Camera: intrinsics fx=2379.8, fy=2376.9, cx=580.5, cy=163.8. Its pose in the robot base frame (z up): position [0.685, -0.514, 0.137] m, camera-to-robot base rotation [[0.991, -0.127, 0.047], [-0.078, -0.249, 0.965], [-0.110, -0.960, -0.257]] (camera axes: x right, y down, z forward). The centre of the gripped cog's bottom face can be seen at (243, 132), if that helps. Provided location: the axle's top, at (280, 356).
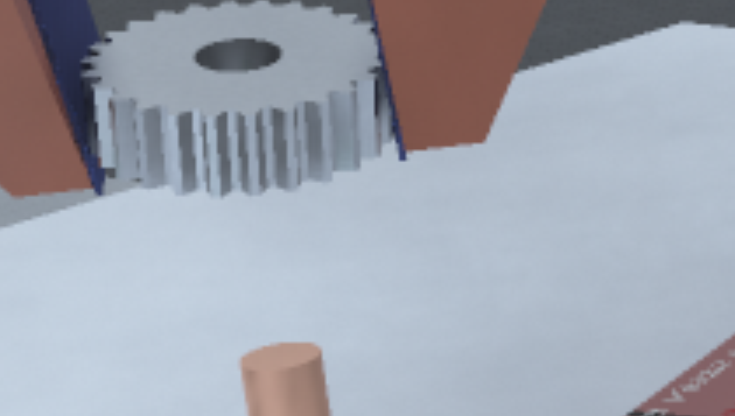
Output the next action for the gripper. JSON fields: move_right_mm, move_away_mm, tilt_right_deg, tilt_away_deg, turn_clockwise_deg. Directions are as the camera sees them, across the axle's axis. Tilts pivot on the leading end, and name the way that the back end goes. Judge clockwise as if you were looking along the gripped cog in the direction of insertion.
{"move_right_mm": 0.2, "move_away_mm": -0.8, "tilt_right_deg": -4, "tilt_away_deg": 11, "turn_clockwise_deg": 0}

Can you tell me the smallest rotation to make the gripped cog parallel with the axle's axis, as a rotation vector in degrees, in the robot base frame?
[-10, -5, 0]

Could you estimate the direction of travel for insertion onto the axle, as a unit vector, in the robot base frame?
[0.00, 0.00, -1.00]

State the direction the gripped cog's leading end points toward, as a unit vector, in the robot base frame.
[-0.09, 0.18, -0.98]

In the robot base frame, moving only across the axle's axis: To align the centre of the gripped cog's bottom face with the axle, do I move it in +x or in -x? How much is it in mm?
0 mm

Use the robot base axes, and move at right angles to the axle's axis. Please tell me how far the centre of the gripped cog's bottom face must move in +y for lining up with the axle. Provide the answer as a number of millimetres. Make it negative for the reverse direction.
-1

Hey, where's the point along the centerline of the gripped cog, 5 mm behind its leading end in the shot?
(239, 79)

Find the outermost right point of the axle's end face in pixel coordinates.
(321, 349)

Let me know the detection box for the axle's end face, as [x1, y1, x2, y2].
[239, 341, 321, 370]

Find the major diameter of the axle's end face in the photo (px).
82

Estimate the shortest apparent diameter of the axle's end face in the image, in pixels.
26

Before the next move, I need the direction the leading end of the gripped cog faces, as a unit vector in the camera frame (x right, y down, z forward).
[0.00, 0.91, 0.42]

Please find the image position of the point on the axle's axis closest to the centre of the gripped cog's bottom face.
(246, 133)

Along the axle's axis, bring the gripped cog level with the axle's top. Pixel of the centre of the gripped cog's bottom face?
(277, 353)
